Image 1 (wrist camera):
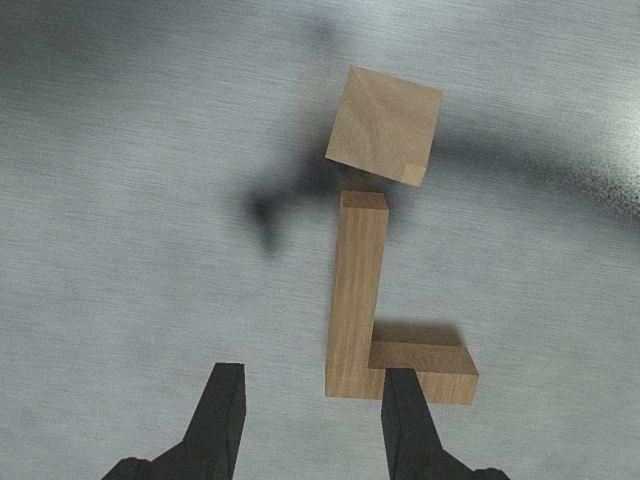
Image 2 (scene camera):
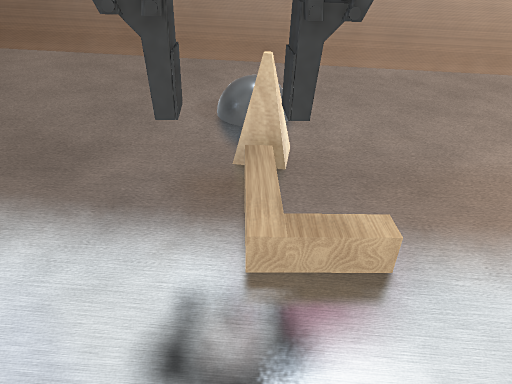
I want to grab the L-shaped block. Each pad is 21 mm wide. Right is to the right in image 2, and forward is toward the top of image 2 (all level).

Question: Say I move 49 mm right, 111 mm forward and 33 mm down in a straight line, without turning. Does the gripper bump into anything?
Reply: Yes
